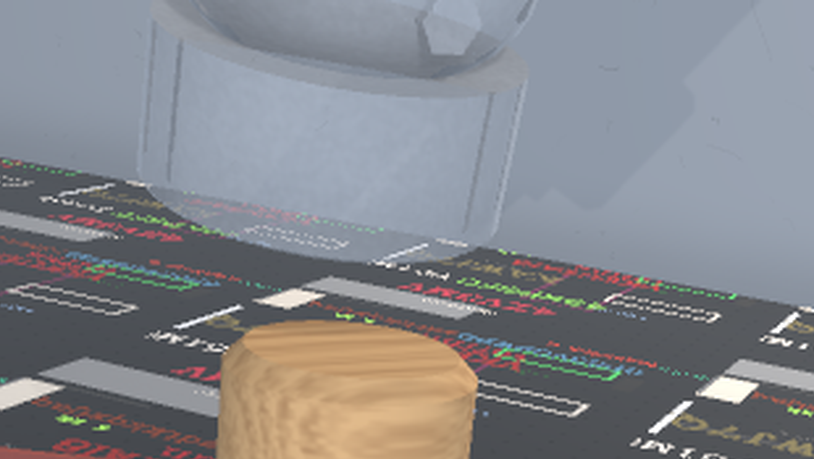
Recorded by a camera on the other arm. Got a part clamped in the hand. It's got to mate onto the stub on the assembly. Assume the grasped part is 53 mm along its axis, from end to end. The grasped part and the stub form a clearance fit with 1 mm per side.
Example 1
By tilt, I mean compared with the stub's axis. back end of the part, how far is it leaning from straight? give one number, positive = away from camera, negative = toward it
-9°
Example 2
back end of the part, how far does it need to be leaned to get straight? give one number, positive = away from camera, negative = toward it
+9°
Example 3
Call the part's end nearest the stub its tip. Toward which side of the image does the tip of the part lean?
Left
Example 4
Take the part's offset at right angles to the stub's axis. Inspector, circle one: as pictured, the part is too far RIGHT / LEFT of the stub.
Left
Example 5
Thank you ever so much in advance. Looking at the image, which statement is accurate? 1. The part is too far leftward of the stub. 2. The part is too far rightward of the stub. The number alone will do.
1
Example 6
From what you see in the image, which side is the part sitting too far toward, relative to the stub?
The left
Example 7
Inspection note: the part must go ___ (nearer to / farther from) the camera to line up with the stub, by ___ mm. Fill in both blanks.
Farther from, 8 mm
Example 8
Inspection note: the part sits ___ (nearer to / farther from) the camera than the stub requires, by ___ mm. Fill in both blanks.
Nearer to, 8 mm
